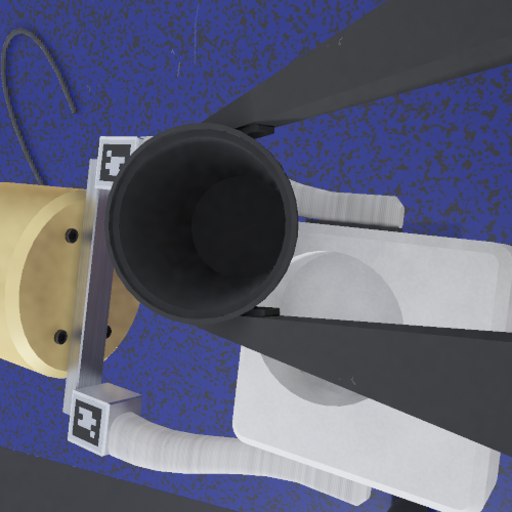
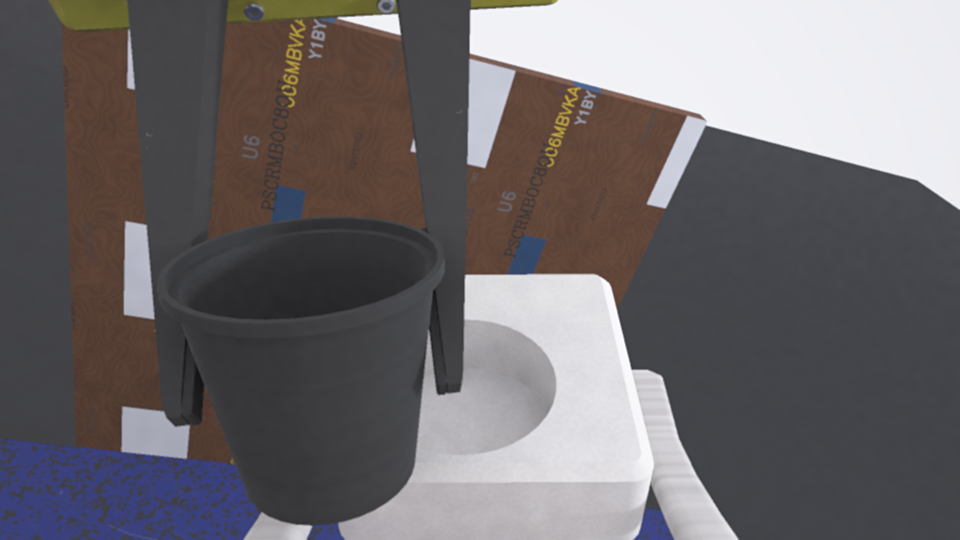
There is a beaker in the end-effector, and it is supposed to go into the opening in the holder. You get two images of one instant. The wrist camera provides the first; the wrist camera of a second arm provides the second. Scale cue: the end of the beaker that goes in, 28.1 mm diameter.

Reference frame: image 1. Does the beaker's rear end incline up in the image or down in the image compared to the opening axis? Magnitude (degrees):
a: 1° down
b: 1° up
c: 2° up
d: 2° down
d
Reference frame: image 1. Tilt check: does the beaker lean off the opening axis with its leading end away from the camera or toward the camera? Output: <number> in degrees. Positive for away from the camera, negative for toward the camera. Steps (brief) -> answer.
If it were straight, the beaker would be seen about 28° from end-on
It's seen about 14° from end-on
Its rear end leans 28 - 14 = 14° toward the camera, so its leading end points away from the camera
Final answer: 14
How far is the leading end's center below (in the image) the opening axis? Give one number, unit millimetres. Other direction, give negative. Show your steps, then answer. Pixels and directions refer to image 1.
Leading end at [241, 227], opening at [323, 327]
Gap along the axis ≈ 3.7 mm
Pushed straight in, it lands at [247, 227]
Its miss has a component of 102.8 px up in the image
Scale that way ≈ 4.02 px/mm
Offset = 102.8 / 4.02 = 25.6 mm
Final answer: -25.6
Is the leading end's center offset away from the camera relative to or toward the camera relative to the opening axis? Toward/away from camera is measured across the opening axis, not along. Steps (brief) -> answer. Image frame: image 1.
Image 1: leading end at [241, 227], opening at [323, 327]
Image 2: leading end at [331, 464], opening at [463, 379]
Let g be the gap along the axis, d the offset away from image 1's camera, and s the offset downward in image 1
s ≈ -25.6 mm
In image 1 it looks 13.0 mm out along the axis: 0.37 g + 0.91 d + 0.2 s = 13.0
In image 2 it looks -13.1 mm out along the axis: 0.7 g - 0.71 d + 0.1 s = -13.1
Solving: g = 3.6 mm, d = 18.4 mm
Final answer: away
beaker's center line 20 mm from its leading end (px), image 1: [218, 225]
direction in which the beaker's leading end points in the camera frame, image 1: [0.39, 0.03, 0.92]
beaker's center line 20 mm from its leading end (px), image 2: [319, 361]
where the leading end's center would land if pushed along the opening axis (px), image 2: [334, 478]
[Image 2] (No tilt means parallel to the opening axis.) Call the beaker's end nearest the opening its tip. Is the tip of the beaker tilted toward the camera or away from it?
toward
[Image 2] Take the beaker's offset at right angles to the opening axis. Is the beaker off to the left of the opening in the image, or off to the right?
It's off to the left.
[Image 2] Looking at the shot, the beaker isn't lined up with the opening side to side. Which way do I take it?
Right
